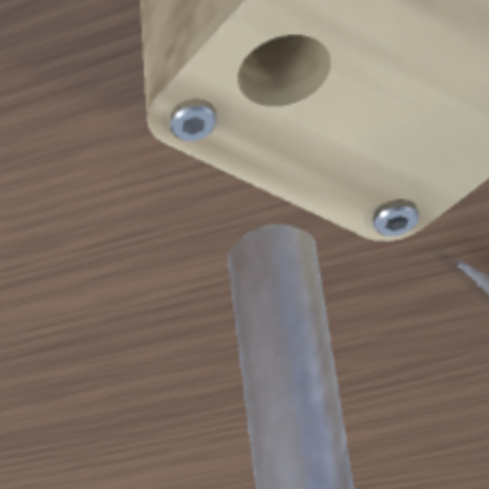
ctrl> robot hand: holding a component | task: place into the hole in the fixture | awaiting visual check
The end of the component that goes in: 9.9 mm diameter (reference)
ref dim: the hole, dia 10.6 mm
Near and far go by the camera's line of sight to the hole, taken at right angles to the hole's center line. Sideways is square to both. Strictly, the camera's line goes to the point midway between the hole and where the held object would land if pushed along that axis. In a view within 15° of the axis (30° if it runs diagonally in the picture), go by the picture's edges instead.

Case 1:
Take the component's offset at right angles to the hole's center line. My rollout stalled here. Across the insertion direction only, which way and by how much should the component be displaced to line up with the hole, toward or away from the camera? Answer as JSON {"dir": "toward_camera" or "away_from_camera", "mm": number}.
{"dir": "toward_camera", "mm": 9.3}
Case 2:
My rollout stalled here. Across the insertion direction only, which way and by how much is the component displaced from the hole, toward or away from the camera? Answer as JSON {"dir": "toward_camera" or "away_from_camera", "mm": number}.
{"dir": "away_from_camera", "mm": 9.3}
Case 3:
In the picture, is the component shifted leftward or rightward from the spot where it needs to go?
It's shifted leftward.
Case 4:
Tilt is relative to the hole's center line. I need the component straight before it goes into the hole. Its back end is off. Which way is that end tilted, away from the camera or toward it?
Away from the camera.
